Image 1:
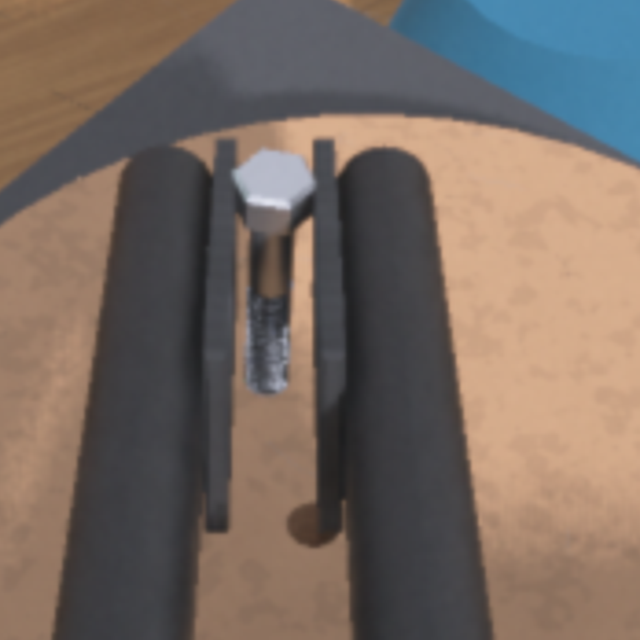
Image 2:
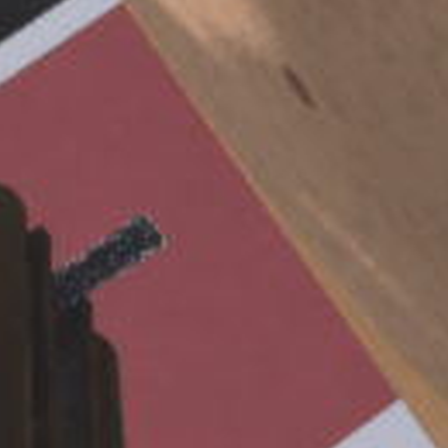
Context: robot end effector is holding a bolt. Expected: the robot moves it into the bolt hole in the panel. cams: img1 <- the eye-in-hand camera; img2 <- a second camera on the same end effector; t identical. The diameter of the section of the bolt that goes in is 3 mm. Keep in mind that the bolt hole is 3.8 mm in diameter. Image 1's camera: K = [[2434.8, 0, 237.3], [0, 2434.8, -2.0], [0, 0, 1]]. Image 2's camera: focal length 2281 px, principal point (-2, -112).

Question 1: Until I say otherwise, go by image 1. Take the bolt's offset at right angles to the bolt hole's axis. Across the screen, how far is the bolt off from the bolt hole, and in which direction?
3.4 mm to the left
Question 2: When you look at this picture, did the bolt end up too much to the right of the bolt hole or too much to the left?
left
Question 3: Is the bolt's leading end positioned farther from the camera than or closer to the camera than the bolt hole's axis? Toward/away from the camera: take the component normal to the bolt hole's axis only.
farther
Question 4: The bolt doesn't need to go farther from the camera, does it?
No, it doesn't.
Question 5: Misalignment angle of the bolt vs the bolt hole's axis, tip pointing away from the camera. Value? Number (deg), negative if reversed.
0
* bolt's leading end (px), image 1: (266, 380)
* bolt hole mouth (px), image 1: (313, 524)
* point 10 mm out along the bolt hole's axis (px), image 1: (316, 434)
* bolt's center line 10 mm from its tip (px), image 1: (270, 279)
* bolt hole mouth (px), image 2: (299, 88)
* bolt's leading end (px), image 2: (154, 227)
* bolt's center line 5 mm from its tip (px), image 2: (96, 266)
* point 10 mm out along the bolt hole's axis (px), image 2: (184, 168)
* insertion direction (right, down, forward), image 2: [0.82, -0.55, 0.15]
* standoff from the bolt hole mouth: 1.37 cm
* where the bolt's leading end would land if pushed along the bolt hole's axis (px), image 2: (310, 118)
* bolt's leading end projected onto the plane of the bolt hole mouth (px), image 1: (264, 506)
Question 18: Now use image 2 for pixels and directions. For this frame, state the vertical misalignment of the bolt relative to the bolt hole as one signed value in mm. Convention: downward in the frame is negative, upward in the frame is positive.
-2.2 mm
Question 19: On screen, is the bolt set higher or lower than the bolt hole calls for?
lower
